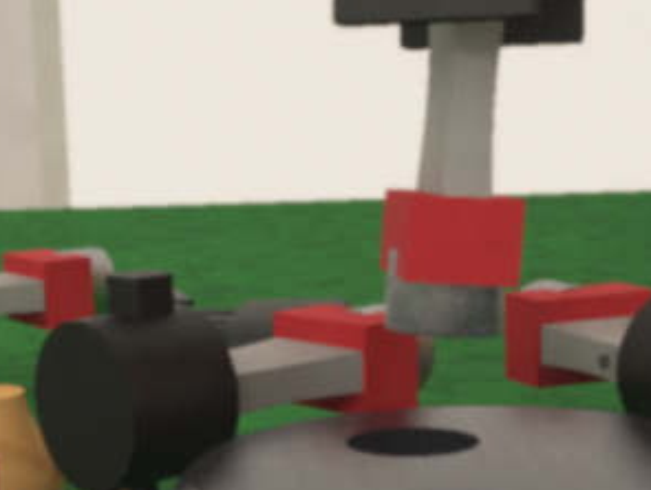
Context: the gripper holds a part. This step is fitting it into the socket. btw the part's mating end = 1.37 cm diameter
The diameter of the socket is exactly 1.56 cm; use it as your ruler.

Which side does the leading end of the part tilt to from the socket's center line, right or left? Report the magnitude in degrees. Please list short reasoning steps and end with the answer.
Leading end at (442, 331)
30 mm back along its center line: (461, 72)
If it were straight, that would be at (439, 71)
The difference has a component of 22.3 px right
At about 8.85 px/mm, that's 22.3 / 8.85 = 2.5 mm
Its tail end leans asin(2.5 / 30) = 5° that way, so its leading end points left
=> 5° left
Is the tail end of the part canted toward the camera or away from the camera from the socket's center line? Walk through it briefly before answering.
If it were straight, the part would be seen about 81° from end-on
It's seen about 84° from end-on
Its tail end leans 84 - 81 = 3° away from the camera, so its leading end points toward the camera
=> away
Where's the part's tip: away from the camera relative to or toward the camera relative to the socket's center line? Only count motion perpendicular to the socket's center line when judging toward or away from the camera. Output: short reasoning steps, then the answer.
Leading end at (442, 331), socket at (412, 441)
Gap along the axis ≈ 12.1 mm
Pushed straight in, it lands at (443, 431)
Its miss has a component of 9.9 px away from the camera
Scale that way ≈ 1.87 px/mm
Offset = 9.9 / 1.87 = 5.3 mm
=> away
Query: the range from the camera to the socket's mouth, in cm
20.7 cm
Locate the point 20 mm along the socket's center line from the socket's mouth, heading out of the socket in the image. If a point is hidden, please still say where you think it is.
(409, 270)
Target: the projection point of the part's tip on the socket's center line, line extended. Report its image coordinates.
(410, 339)
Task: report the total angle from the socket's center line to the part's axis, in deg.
6
